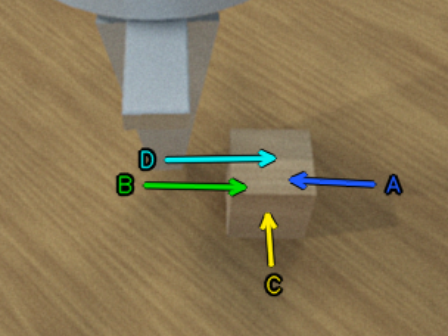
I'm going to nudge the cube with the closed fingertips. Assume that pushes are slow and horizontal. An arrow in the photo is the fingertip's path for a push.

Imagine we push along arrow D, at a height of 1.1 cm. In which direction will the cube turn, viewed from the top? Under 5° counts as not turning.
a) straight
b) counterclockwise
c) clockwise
c

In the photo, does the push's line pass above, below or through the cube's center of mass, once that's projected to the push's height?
Above it

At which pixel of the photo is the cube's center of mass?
(267, 184)

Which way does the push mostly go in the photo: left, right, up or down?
right

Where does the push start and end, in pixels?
From (166, 160) to (272, 158)
